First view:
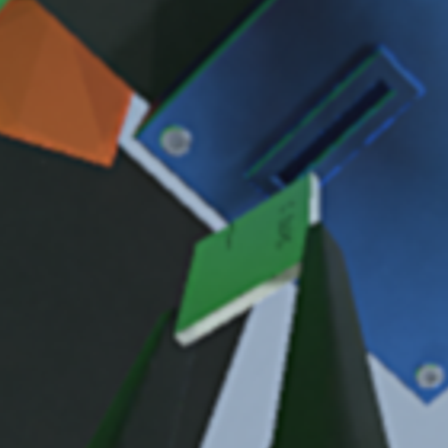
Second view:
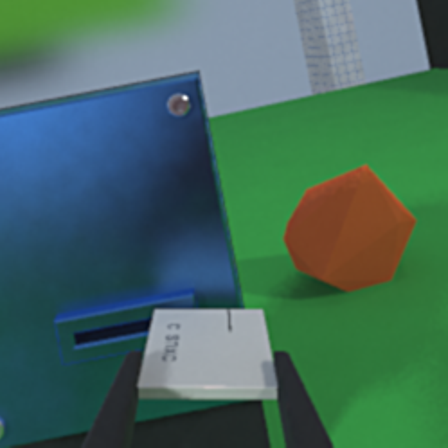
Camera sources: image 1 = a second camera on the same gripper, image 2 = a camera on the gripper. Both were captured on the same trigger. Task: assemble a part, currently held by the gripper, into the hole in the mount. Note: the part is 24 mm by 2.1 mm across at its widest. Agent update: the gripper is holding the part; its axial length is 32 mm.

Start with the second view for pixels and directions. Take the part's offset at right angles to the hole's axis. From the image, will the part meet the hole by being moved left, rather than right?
Yes

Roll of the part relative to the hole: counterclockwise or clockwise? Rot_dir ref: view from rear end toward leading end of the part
Clockwise

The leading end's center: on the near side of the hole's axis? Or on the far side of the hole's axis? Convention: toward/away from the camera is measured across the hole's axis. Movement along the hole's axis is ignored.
Near side

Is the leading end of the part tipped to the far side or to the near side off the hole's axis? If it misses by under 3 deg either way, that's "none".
none
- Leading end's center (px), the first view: [257, 213]
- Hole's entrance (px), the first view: [332, 135]
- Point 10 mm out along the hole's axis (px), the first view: [331, 156]
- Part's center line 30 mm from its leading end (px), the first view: [245, 295]
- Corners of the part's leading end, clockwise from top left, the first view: [197, 243], [312, 172], [319, 181], [204, 252]
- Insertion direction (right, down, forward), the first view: [0.00, -0.45, 0.89]
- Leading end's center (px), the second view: [208, 313]
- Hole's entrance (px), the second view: [127, 330]
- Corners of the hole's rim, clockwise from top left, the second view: [72, 334], [180, 313], [182, 326], [74, 347]
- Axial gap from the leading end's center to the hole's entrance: 1 mm
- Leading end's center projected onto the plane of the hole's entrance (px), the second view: [208, 311]
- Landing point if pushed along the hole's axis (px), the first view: [257, 210]
